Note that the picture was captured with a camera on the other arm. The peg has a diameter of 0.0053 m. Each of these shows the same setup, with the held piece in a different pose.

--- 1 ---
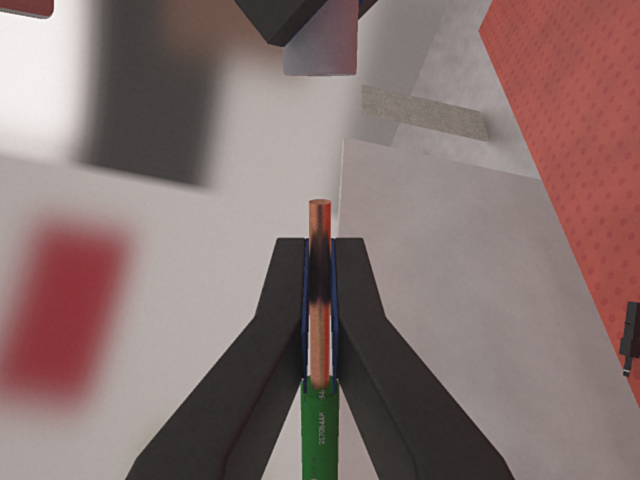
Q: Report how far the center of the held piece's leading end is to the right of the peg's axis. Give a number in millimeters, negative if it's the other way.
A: 0.0
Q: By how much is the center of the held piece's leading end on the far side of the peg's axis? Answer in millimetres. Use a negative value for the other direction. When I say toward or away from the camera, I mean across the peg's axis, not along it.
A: 0.0
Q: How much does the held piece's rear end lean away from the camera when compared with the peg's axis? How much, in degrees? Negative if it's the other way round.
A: 0
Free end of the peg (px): (319, 201)
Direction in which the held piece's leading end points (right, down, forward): [0.00, 0.94, 0.33]
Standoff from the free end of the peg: 27.8 mm

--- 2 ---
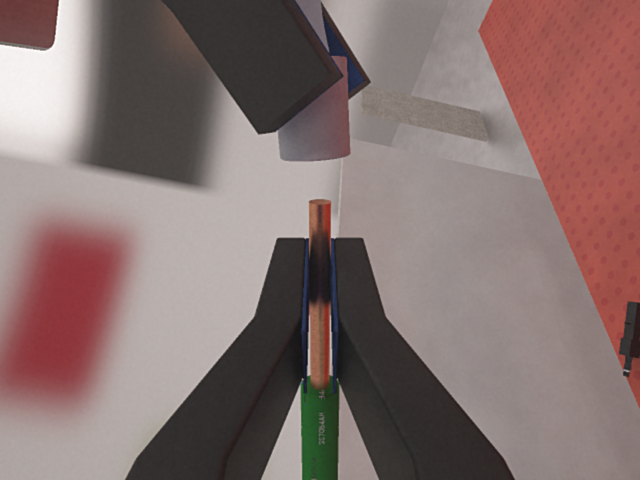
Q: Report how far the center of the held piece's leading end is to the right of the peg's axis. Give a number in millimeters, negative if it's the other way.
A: -1.1
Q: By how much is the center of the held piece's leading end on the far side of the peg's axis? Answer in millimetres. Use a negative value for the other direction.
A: -2.4
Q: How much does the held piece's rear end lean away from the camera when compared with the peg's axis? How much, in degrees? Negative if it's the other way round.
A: 1
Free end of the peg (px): (319, 201)
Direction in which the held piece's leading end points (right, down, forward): [0.06, 0.95, 0.32]
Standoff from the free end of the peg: 10.9 mm

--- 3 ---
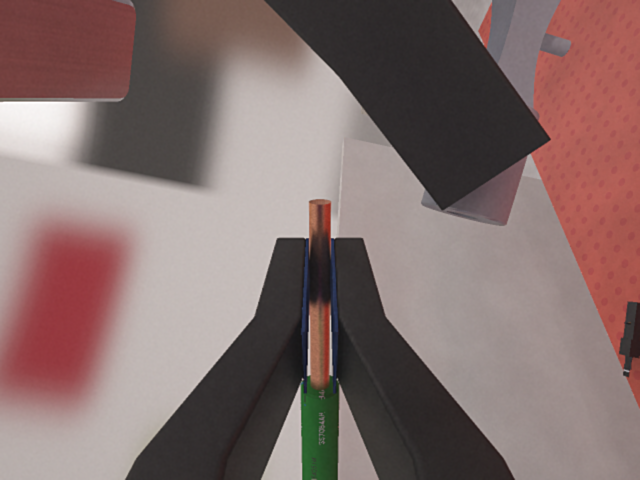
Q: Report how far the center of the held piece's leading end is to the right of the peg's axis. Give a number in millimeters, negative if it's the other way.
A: 29.3
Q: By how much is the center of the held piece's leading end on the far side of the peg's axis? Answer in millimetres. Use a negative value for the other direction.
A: -17.2
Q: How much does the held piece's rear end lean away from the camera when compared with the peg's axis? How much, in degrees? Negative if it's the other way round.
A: 17
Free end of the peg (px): (319, 201)
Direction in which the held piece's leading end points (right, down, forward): [-0.26, 0.96, 0.07]
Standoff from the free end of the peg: 2.9 mm

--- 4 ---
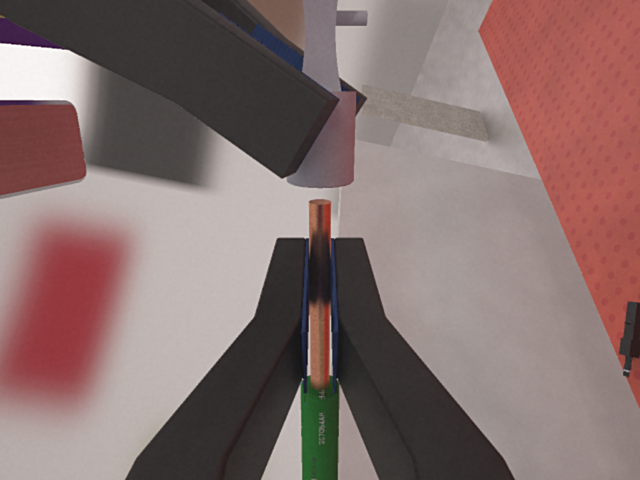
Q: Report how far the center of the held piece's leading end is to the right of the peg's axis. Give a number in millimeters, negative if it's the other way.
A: 0.0
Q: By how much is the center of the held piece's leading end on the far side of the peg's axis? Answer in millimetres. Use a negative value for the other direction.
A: 0.1
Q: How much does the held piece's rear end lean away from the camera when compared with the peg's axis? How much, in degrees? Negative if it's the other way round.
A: 0
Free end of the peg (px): (319, 201)
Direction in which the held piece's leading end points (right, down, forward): [0.00, 0.94, 0.33]
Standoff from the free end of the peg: 4.9 mm

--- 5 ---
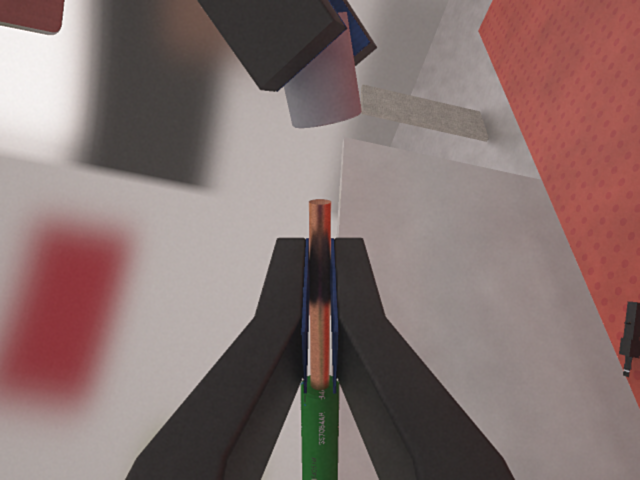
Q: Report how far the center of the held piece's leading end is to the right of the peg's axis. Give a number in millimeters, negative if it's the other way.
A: 1.5
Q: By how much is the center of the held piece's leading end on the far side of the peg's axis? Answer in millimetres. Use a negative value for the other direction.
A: 0.1
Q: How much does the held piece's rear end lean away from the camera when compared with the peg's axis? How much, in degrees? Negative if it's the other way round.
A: -5
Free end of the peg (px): (319, 201)
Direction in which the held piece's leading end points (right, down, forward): [0.20, 0.89, 0.41]
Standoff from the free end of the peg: 18.7 mm

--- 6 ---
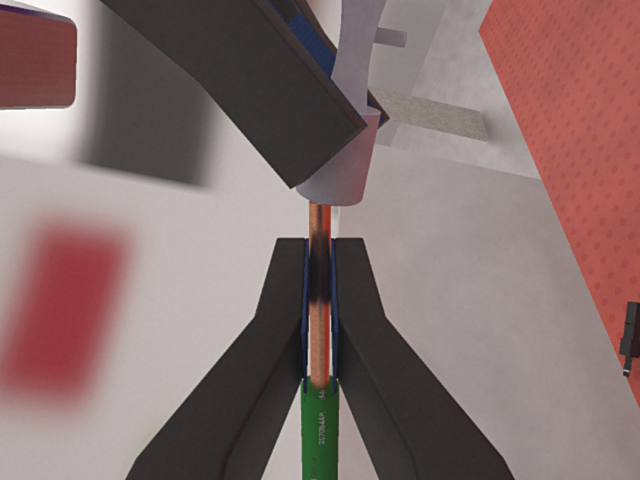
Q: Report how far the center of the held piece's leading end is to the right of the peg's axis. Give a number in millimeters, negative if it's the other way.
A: 2.1
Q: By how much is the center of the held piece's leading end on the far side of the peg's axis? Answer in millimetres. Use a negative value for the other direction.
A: -1.5
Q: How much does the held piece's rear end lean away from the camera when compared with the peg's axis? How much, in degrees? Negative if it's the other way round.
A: -7
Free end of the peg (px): (319, 201)
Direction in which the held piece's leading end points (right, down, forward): [-0.15, 0.88, 0.45]
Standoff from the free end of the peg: 2.4 mm

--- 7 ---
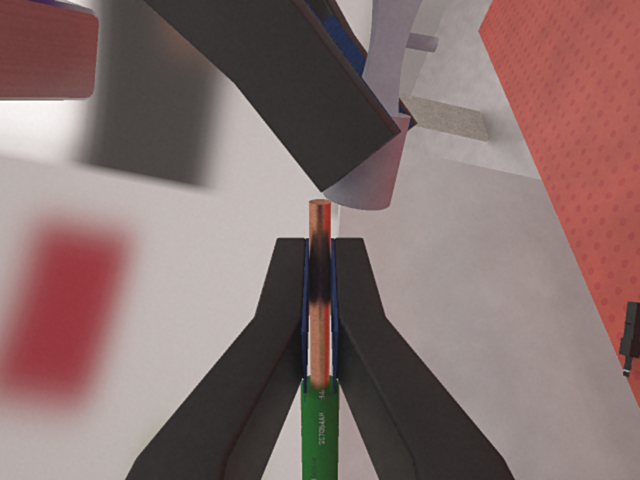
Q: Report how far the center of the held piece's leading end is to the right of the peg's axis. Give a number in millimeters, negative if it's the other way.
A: 8.3
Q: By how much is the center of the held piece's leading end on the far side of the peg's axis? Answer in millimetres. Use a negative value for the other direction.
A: -2.5
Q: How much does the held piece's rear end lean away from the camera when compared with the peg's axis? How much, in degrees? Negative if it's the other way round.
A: -3
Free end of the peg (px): (319, 201)
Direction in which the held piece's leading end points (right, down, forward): [-0.16, 0.91, 0.38]
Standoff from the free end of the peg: 1.4 mm

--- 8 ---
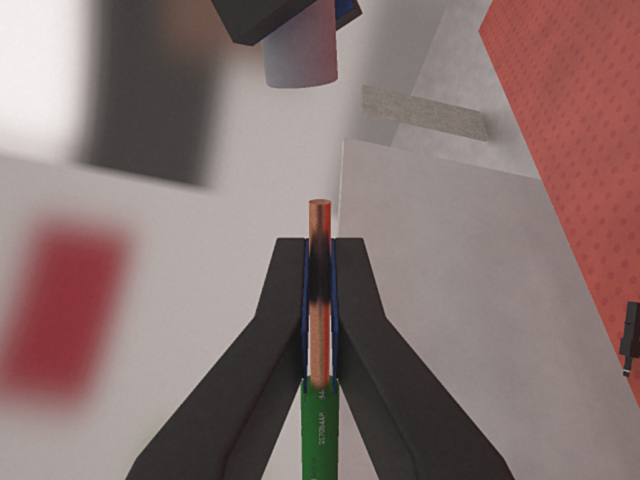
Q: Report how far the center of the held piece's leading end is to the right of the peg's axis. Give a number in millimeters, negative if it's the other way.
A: -3.8
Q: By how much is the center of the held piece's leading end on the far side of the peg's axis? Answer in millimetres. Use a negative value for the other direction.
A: 1.4
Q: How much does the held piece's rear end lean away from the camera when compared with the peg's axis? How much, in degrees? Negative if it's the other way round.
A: -10
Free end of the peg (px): (319, 201)
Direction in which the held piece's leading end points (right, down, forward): [0.07, 0.87, 0.49]
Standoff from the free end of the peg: 26.5 mm
